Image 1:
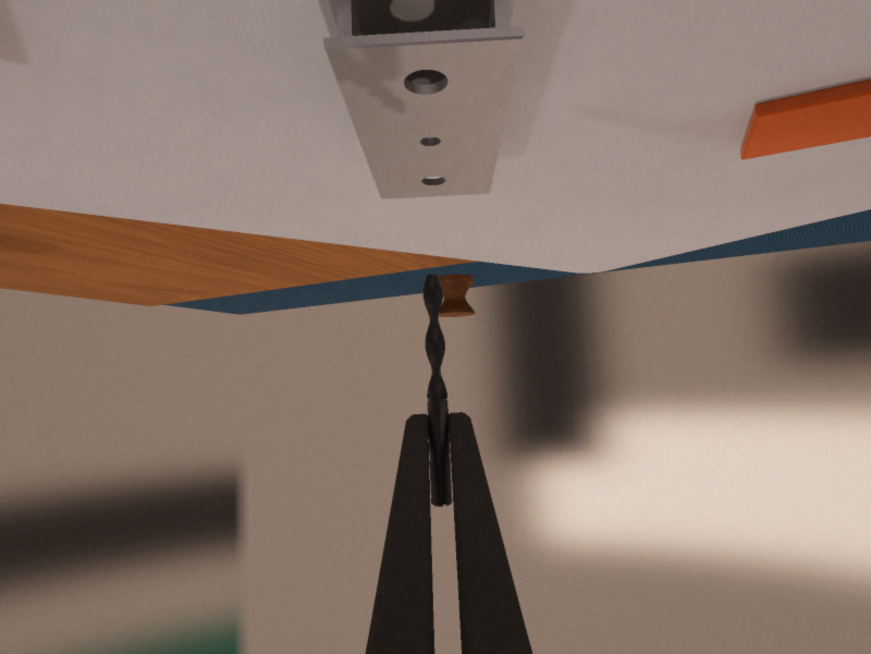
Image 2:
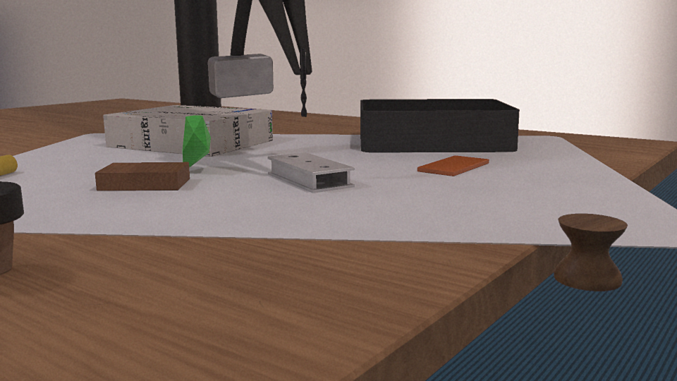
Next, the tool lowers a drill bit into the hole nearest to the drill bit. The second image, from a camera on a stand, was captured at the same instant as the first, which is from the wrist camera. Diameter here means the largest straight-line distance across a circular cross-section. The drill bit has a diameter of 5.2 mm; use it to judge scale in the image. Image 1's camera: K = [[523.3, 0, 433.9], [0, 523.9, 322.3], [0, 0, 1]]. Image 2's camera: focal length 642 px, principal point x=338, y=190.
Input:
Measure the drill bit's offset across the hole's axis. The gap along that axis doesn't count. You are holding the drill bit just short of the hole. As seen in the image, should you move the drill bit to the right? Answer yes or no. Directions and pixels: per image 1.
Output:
Yes
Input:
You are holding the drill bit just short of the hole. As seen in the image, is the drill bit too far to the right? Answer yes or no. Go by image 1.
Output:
No
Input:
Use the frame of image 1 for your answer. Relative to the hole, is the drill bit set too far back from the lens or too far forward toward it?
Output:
Too far forward toward the lens, 4.4 mm.
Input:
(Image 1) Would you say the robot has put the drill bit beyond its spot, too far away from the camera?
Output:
No
